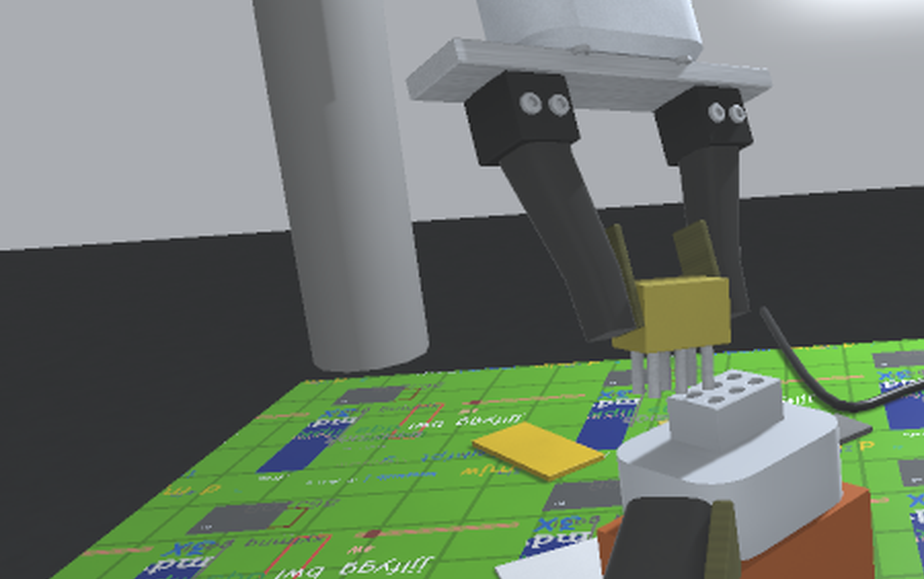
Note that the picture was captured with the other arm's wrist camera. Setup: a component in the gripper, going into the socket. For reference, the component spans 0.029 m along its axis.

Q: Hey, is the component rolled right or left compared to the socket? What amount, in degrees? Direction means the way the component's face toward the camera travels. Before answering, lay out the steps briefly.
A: Across its bottom, its midline runs from (642, 396) to (703, 386)
Matched to the socket, that would run from (647, 396) to (698, 385)
So it's rolled about 12° left
Answer: 12 degrees left

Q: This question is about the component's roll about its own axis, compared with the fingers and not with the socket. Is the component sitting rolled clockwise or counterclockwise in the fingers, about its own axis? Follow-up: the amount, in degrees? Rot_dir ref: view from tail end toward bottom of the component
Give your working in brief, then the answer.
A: Across its bottom, its midline runs from (642, 396) to (703, 386)
Square in the fingers, that would run from (646, 396) to (699, 386)
So it's rolled about 11° clockwise
Answer: 11 degrees clockwise

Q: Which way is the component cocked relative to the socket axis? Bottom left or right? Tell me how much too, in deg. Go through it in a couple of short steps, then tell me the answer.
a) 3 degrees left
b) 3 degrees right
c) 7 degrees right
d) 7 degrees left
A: Bottom at (673, 391)
20 mm back along its center line: (670, 314)
If it were straight, that would be at (665, 316)
The difference has a component of 4.9 px right
At about 3.96 px/mm, that's 4.9 / 3.96 = 1.2 mm
Its tail end leans asin(1.2 / 20) = 3° that way, so its bottom points left
Answer: a

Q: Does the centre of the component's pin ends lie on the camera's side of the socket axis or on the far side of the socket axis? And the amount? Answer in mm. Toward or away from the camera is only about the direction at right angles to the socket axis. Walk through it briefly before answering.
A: Bottom at (673, 391), socket at (724, 387)
Gap along the axis ≈ 4.6 mm
Pushed straight in, it lands at (675, 408)
Its miss has a component of 15.0 px towards the camera
Scale that way ≈ 1.3 px/mm
Offset = 15.0 / 1.3 = 11.5 mm
Answer: 11.5 mm to the camera's side

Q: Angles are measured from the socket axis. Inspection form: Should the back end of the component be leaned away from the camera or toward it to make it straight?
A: The back end should be leaned 9° toward the camera.

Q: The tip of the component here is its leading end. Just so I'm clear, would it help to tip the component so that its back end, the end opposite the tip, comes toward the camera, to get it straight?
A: Yes

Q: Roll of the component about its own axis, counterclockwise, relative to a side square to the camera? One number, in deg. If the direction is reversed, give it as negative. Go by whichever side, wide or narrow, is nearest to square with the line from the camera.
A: 31

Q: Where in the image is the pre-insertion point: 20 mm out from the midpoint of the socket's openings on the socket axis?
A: (717, 316)
